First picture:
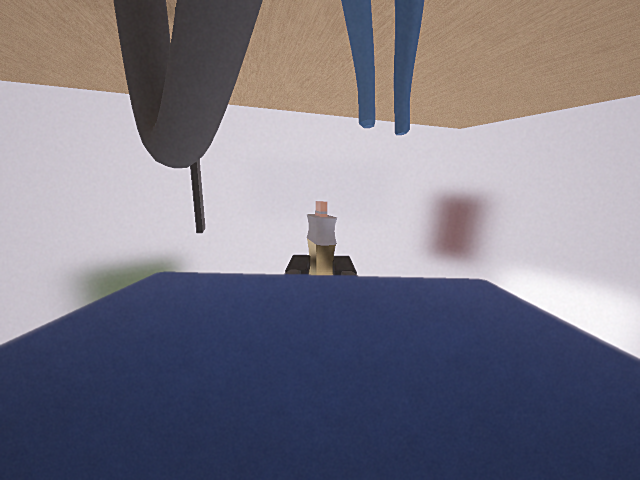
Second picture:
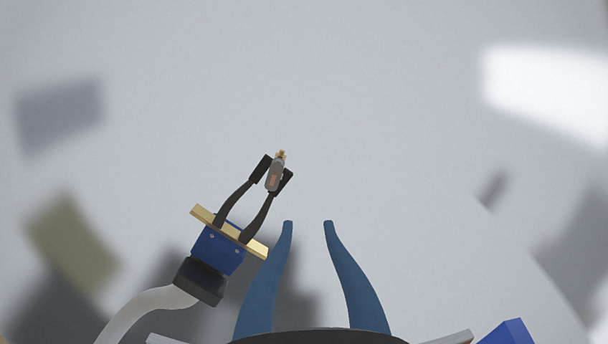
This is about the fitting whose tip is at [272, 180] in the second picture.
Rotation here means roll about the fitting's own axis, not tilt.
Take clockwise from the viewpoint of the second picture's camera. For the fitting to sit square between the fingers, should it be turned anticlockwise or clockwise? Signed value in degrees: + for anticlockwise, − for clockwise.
-18

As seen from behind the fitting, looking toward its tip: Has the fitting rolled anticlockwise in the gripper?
no
